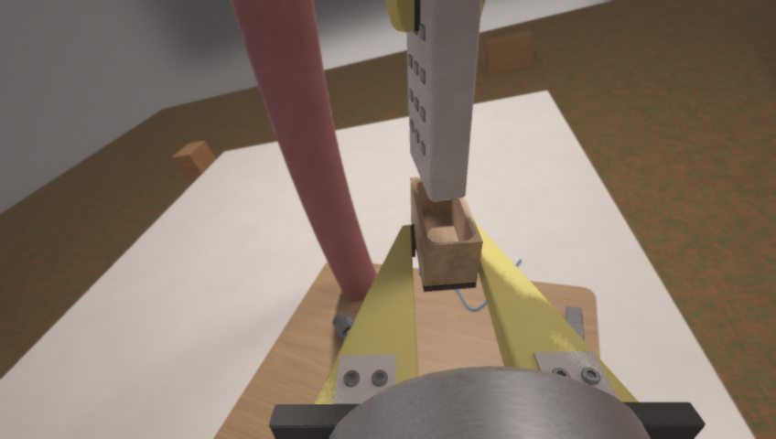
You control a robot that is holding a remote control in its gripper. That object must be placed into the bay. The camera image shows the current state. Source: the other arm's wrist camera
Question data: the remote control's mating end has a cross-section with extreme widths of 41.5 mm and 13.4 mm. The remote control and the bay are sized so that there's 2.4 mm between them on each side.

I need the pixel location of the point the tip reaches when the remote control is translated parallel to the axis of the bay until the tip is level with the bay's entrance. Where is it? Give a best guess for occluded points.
(433, 210)
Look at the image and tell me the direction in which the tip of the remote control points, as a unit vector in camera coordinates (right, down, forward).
[0.07, 0.80, 0.60]
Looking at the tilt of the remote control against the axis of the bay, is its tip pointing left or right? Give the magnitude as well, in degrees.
1° right
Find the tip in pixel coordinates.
(434, 173)
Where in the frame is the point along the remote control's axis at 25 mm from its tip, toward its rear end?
(435, 113)
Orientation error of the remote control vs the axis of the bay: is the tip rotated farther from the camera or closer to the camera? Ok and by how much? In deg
1° closer
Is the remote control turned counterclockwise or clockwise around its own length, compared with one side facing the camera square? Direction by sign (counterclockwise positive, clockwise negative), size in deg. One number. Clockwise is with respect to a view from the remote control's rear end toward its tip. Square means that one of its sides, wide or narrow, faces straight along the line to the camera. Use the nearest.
+14
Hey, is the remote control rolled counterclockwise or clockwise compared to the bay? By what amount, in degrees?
4° counterclockwise
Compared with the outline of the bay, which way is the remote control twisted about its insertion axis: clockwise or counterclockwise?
It's twisted counterclockwise.
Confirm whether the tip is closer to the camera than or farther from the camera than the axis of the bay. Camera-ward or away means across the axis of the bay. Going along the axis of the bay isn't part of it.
Closer
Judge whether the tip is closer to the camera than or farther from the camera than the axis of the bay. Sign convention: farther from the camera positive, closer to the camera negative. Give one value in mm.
-4.2
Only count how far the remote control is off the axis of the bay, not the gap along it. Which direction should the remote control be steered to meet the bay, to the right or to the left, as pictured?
It should be steered to the right.
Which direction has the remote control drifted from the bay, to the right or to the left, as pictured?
It has drifted to the left.
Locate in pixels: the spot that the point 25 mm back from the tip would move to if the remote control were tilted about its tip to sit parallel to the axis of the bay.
(436, 113)
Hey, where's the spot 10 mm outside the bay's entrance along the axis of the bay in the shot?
(442, 186)
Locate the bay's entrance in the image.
(441, 205)
